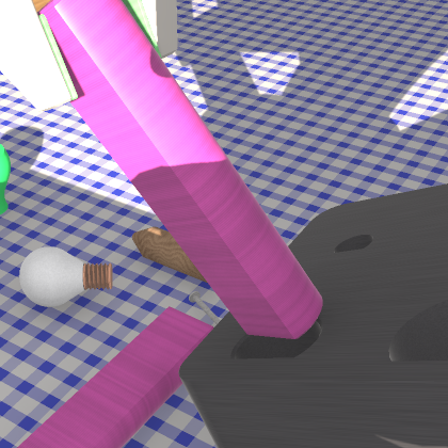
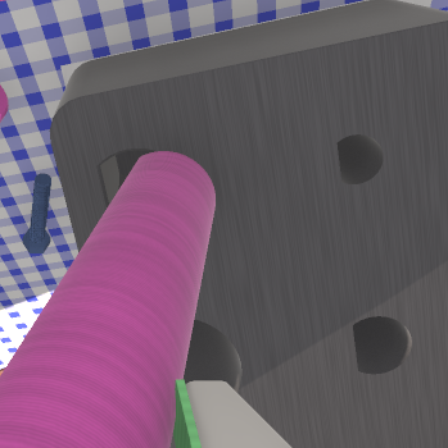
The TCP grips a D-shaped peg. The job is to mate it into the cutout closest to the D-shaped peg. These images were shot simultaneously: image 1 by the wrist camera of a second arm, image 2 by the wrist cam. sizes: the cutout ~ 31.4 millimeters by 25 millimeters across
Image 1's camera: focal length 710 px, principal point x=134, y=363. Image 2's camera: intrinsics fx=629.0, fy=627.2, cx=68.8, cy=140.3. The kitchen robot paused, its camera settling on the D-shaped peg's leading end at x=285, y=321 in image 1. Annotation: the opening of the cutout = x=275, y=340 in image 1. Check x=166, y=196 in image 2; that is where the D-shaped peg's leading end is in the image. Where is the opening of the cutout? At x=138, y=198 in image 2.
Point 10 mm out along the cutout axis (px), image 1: x=264, y=316
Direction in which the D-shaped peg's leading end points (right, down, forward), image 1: [0.60, 0.67, 0.44]
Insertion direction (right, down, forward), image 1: [0.45, 0.80, 0.40]
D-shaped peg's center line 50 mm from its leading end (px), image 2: x=136, y=269
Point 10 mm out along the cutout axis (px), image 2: x=138, y=212
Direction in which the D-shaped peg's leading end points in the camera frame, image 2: [0.28, -0.26, 0.93]
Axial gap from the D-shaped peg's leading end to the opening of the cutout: 2.0 mm
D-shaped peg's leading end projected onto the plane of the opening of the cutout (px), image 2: x=165, y=194
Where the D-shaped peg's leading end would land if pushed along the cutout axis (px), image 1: x=287, y=326
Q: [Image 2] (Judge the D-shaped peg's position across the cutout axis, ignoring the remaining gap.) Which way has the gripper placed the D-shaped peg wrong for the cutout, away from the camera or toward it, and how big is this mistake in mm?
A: Toward the camera, 0.8 mm.
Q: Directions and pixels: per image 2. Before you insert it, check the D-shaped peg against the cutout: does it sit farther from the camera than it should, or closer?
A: Closer
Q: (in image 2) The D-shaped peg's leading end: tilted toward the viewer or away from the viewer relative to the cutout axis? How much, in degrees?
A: Away, 4 deg
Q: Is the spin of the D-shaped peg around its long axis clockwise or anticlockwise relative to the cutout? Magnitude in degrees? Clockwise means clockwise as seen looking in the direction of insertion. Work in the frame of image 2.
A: Clockwise, 13 deg
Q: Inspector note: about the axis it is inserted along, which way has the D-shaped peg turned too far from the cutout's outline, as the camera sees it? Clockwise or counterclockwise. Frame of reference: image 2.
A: clockwise
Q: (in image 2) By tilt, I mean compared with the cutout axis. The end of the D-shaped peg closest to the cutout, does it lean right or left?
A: It leans right.
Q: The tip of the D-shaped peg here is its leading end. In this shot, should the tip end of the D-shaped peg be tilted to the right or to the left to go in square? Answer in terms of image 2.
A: It should be tilted to the left.
